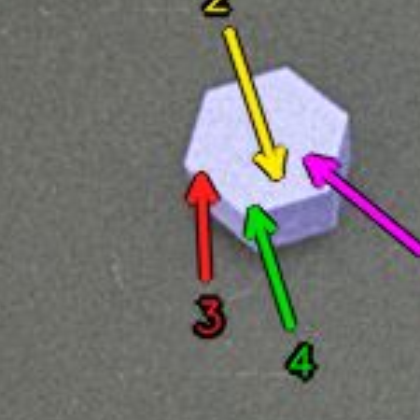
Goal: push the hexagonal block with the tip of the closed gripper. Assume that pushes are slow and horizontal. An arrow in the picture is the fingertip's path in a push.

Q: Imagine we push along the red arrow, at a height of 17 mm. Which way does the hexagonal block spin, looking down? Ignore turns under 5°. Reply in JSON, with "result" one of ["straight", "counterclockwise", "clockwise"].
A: {"result": "clockwise"}
